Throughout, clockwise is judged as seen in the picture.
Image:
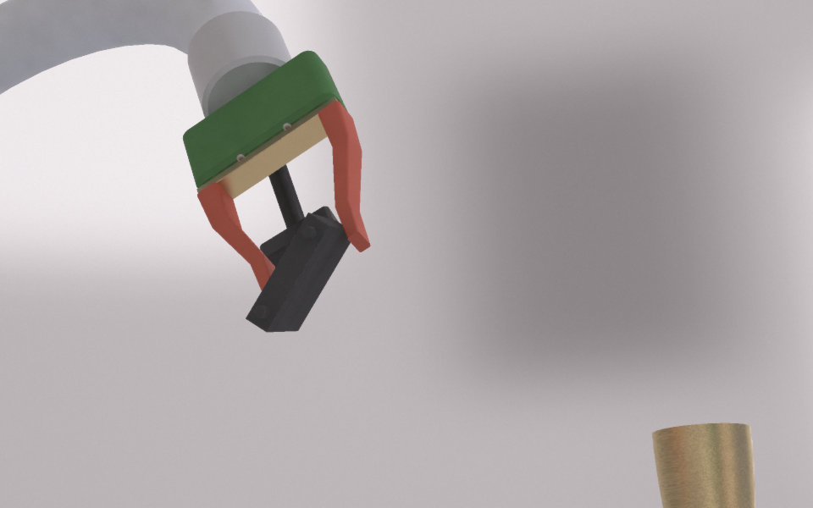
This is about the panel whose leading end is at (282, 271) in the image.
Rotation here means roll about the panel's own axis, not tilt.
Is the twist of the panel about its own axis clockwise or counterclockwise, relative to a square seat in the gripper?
Counterclockwise
